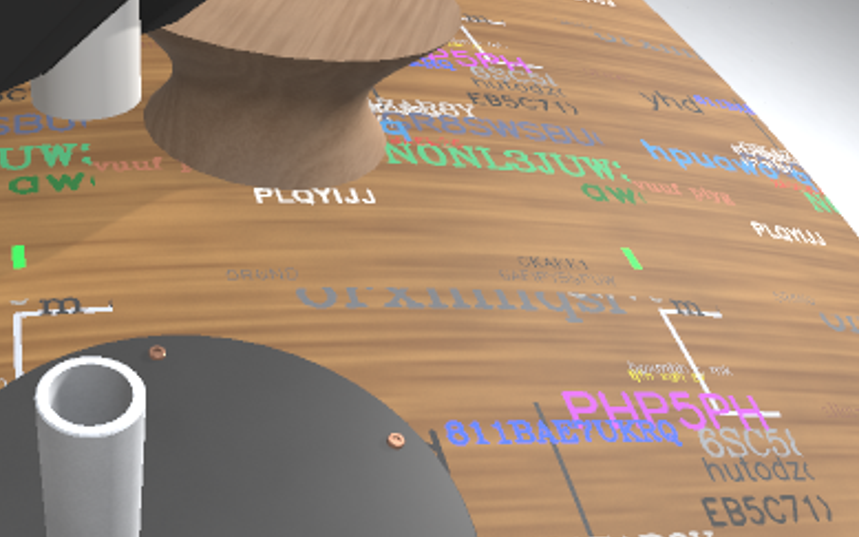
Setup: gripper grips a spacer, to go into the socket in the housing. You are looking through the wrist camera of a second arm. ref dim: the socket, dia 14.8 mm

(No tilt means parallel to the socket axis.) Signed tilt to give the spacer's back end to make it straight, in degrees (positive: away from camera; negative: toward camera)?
-4°
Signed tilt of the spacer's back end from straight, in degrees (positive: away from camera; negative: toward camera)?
+4°
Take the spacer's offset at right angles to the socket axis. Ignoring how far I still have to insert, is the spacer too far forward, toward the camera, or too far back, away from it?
It's too far back.
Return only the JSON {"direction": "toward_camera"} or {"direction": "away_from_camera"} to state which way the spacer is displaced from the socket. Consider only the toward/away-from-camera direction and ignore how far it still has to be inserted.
{"direction": "away_from_camera"}
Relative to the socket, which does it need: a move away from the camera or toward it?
toward
